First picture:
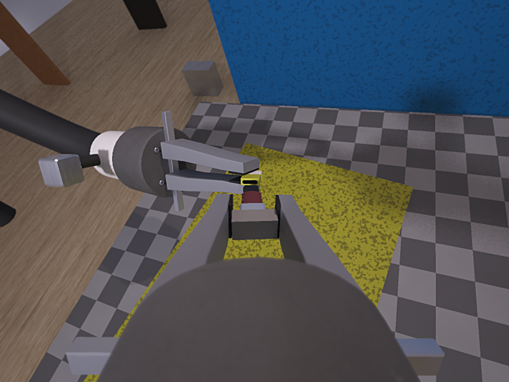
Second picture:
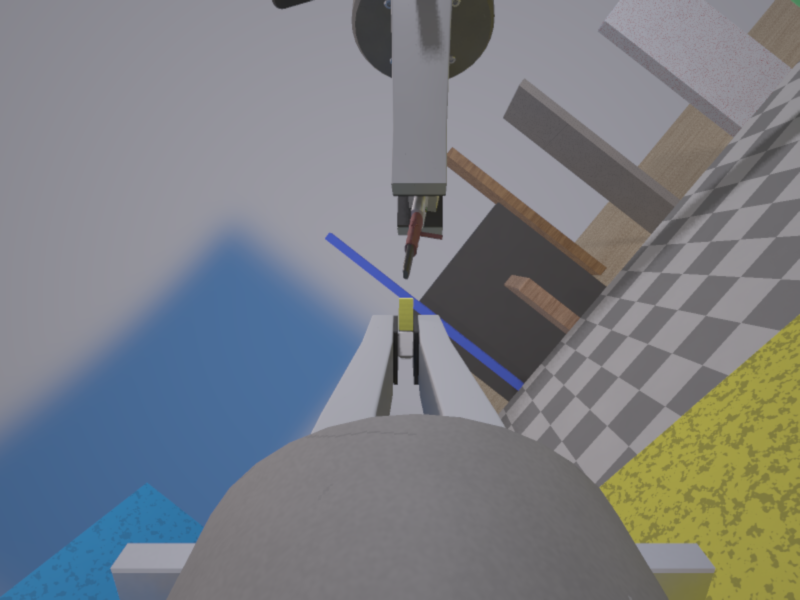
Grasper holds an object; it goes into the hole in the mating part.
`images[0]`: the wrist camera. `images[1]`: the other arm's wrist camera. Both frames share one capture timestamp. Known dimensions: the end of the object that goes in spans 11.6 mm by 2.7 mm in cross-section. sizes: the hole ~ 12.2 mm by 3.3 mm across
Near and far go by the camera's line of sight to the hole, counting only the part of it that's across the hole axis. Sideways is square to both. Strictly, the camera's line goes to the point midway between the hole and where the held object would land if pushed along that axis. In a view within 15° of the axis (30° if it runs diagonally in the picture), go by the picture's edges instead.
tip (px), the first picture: (250, 186)
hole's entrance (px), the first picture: (249, 182)
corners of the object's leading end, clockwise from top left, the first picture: (244, 185), (256, 184), (256, 187), (244, 187)
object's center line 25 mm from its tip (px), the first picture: (252, 204)
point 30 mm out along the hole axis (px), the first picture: (244, 195)
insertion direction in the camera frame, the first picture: [0.12, -0.34, 0.93]
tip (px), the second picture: (405, 275)
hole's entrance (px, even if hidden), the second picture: (406, 301)
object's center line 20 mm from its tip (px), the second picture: (414, 234)
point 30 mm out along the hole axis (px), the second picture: (407, 232)
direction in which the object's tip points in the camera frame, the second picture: [-0.20, 0.92, -0.33]
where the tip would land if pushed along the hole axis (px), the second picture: (404, 301)
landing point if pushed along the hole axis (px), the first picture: (252, 181)

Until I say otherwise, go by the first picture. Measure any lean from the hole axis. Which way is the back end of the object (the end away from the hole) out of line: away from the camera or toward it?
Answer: Away from the camera

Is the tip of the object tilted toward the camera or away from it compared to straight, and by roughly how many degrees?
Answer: Toward the camera, 6°

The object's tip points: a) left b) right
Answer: a

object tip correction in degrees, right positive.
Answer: 13

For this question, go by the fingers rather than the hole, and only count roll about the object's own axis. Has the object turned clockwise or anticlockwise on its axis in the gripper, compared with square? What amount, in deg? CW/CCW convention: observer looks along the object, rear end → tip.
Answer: 0°

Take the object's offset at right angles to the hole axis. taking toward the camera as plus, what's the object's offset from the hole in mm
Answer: +1.4 mm

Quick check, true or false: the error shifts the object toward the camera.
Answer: True

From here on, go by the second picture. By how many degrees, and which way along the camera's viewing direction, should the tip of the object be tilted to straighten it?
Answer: 10° away from the camera
